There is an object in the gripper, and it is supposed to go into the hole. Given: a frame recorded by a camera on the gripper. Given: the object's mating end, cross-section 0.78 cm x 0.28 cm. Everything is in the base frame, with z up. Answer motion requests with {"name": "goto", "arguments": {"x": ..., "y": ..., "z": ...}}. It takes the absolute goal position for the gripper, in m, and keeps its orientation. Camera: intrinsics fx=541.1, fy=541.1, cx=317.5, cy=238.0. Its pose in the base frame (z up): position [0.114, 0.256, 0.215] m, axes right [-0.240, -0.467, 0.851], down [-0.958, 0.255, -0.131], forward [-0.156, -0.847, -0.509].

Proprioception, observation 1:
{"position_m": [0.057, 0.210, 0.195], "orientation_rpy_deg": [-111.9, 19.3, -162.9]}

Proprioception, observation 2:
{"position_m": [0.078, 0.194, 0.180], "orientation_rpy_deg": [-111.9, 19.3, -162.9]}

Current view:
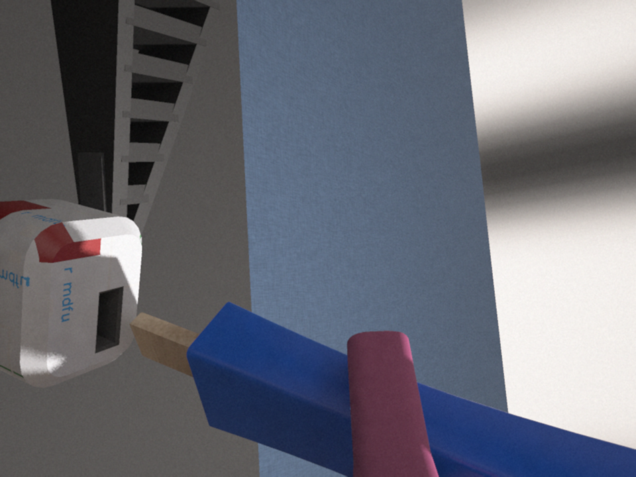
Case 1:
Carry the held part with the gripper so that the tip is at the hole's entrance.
{"name": "goto", "arguments": {"x": 0.082, "y": 0.198, "z": 0.179}}
